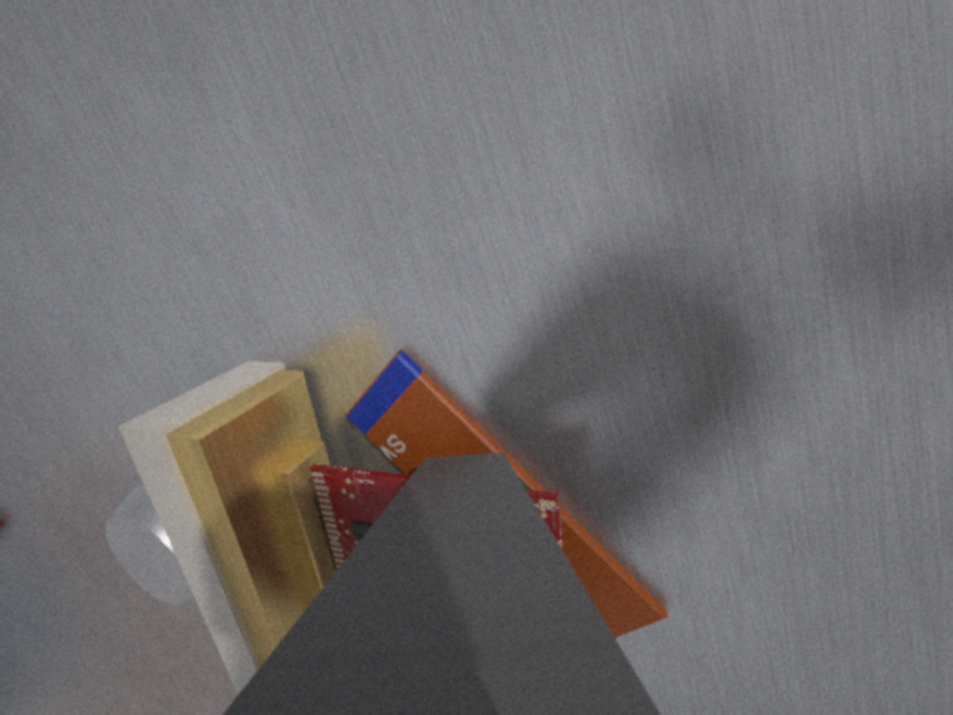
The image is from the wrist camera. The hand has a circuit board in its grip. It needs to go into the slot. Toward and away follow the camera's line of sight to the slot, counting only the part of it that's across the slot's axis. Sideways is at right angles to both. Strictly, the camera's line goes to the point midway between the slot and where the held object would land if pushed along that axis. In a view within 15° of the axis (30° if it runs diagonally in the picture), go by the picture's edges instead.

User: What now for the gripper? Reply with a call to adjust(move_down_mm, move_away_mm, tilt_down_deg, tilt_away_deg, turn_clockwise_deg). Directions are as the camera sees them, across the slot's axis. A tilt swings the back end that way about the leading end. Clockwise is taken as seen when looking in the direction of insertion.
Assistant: adjust(1.7, 5.0, 1, 1, -3)
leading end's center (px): (333,548)
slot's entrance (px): (335,556)
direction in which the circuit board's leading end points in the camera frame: [-0.92, -0.01, 0.39]
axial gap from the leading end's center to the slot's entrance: 2 mm
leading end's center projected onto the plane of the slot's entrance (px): (327,547)
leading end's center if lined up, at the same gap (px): (341,557)
